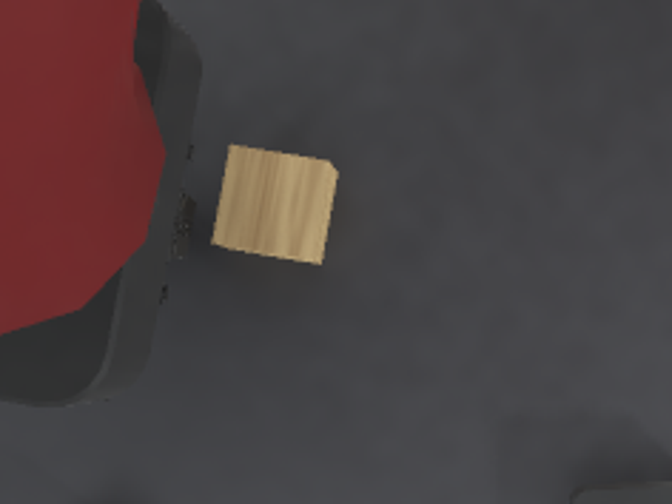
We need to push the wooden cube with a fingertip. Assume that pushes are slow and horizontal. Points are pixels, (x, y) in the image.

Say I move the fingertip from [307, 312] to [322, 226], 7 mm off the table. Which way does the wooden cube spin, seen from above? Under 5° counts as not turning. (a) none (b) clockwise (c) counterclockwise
c
